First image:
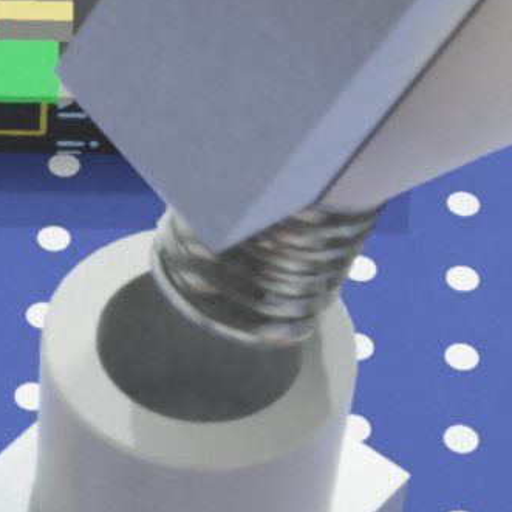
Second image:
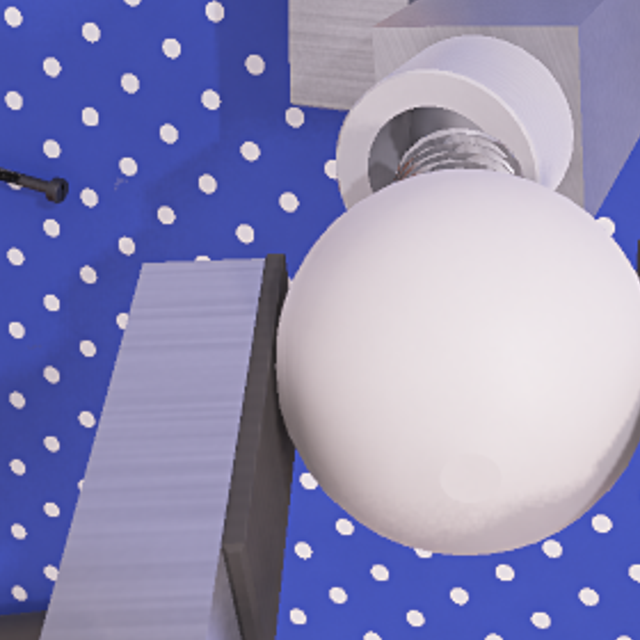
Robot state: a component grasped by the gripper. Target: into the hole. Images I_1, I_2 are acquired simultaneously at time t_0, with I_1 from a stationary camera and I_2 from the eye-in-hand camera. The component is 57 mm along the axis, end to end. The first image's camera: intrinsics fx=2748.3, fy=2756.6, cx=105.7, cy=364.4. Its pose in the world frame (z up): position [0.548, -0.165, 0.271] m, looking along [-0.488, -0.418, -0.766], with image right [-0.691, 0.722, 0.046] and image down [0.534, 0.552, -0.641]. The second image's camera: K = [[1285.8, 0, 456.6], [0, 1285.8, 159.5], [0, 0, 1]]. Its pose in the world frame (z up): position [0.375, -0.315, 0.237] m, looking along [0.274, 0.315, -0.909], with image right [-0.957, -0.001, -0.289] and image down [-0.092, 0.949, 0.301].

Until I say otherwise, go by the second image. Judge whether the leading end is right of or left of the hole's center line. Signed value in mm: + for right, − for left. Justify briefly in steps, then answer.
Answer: Leading end at (458, 185), hole at (434, 175)
Gap along the axis ≈ 3.6 mm
Pushed straight in, it lands at (467, 176)
Its miss has a component of 32.7 px right
Scale that way ≈ 7.46 px/mm
Offset = 32.7 / 7.46 = 4.4 mm
Answer: +4.4

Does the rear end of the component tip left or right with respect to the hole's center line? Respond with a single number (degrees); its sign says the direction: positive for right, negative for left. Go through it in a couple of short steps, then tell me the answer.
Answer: Leading end at (458, 185)
50 mm back along its center line: (468, 427)
If it were straight, that would be at (299, 362)
The difference has a component of 159.4 px right
At about 10.52 px/mm, that's 159.4 / 10.52 = 15.2 mm
Its rear end leans asin(15.2 / 50) = 18° that way, so its leading end points left
Answer: +18

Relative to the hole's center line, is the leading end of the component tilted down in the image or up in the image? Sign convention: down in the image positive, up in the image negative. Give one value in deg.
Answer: -6
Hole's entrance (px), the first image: (200, 340)
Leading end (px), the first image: (234, 286)
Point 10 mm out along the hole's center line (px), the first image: (208, 264)
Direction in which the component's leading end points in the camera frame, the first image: [-0.33, 0.71, 0.62]
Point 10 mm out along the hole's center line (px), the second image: (409, 200)
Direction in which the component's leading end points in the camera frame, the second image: [-0.02, -0.42, 0.91]
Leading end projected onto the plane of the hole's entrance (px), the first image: (231, 313)
